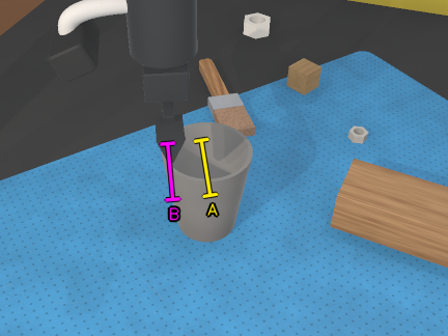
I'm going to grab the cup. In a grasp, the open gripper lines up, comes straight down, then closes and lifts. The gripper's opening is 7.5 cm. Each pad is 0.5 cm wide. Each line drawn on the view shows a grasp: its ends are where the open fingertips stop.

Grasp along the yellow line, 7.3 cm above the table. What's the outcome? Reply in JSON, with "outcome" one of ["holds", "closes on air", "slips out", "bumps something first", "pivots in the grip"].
{"outcome": "bumps something first"}
